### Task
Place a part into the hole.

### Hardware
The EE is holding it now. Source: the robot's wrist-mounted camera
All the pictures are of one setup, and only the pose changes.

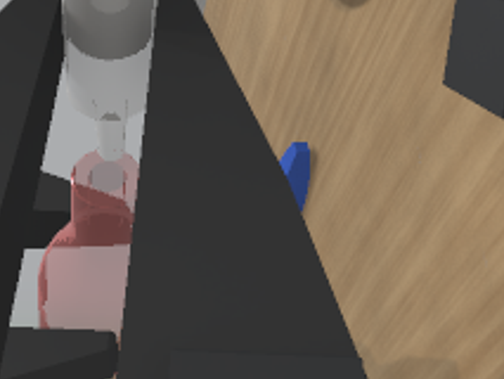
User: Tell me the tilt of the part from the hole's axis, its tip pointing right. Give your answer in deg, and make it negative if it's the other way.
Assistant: 2
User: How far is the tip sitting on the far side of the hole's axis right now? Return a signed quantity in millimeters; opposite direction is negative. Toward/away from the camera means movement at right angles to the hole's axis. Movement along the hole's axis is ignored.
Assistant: 4
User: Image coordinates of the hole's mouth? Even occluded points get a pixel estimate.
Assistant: (107, 176)
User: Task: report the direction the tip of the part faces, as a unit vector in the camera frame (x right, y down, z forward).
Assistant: [-0.09, 0.76, 0.65]

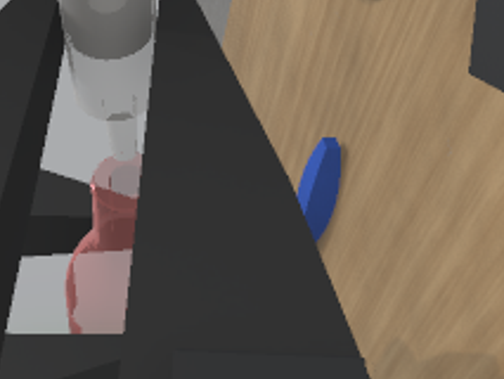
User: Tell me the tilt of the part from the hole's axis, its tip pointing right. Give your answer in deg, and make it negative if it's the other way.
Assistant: 3
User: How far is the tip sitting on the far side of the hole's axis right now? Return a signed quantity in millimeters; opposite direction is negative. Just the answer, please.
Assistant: 5
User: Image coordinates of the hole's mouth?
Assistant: (127, 179)
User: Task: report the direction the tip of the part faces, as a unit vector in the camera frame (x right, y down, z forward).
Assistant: [-0.02, 0.76, 0.65]

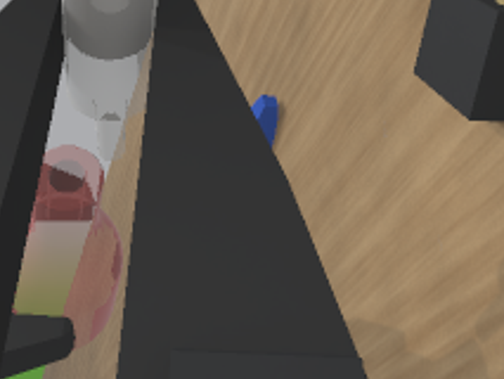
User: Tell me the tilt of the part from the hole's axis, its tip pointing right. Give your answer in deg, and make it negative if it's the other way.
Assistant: 6
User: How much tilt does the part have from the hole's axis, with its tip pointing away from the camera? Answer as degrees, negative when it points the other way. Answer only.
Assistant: -7
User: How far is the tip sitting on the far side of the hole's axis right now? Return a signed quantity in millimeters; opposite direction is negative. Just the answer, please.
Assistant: 5
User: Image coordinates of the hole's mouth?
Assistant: (67, 176)
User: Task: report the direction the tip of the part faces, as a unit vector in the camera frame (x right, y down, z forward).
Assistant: [-0.09, 0.76, 0.65]

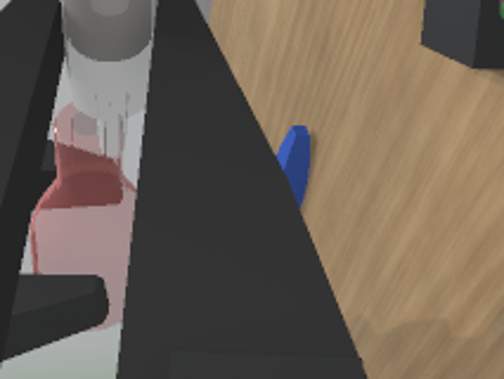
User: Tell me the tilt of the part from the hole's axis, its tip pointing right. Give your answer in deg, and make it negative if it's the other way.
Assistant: 1
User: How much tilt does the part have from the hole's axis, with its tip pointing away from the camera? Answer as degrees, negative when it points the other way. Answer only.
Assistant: 4
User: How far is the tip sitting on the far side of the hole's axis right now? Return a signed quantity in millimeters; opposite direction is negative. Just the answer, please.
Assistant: -6
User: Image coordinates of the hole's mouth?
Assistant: (88, 122)
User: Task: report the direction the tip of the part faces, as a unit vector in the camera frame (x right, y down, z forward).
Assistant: [-0.09, 0.73, 0.68]

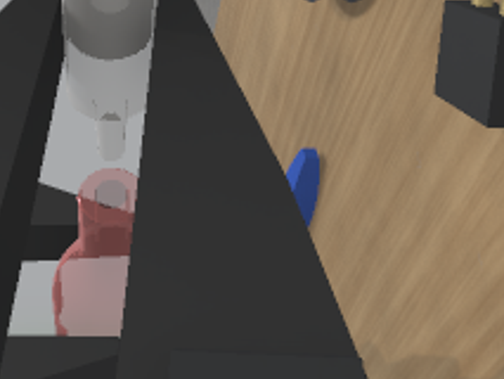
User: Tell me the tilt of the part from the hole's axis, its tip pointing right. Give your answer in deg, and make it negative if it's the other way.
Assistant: 0
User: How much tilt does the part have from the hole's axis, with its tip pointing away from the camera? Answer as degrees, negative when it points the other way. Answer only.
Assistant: 0
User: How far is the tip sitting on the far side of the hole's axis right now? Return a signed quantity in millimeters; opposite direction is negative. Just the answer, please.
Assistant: 0
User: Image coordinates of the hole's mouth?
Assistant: (111, 194)
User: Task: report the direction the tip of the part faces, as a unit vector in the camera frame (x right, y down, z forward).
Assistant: [-0.09, 0.76, 0.65]
